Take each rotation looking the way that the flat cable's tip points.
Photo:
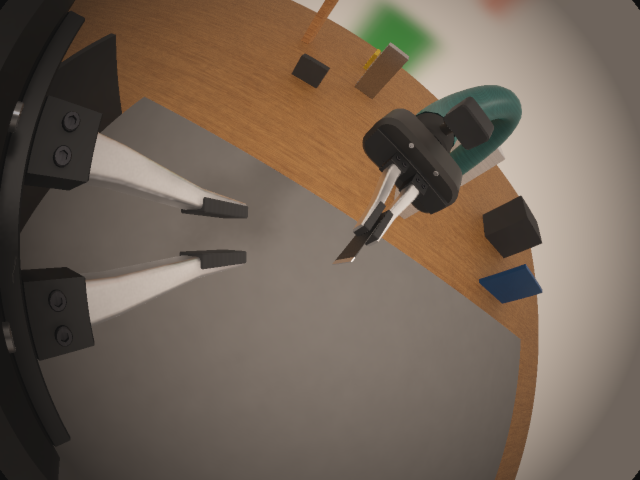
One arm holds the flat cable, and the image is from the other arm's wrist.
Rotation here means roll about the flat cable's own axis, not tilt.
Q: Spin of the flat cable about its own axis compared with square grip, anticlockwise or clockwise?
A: anticlockwise
